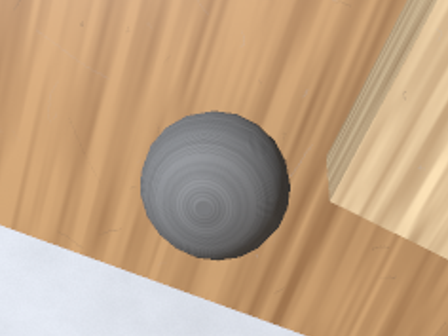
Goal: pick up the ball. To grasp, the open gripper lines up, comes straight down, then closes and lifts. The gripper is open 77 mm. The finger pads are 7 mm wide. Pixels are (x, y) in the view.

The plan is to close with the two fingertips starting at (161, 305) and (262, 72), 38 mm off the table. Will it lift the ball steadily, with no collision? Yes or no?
No
